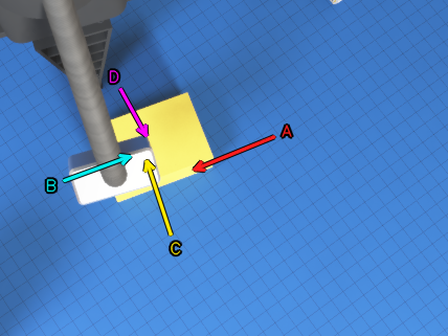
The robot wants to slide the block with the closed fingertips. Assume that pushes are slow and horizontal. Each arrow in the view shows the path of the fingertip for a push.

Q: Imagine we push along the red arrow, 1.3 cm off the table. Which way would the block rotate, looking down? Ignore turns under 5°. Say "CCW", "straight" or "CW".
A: CW
